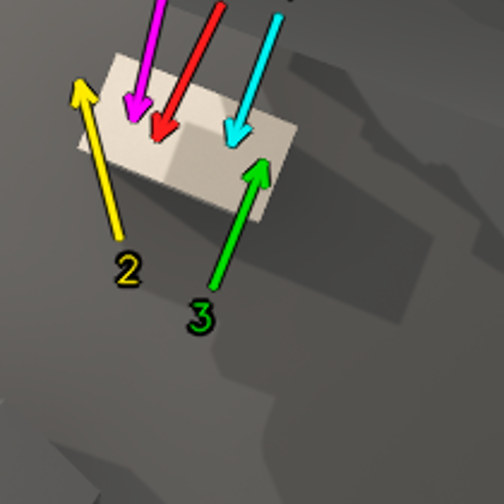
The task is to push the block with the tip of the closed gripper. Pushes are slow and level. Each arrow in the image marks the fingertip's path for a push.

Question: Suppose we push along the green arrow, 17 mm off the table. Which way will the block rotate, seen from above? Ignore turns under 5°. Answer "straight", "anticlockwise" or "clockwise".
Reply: anticlockwise
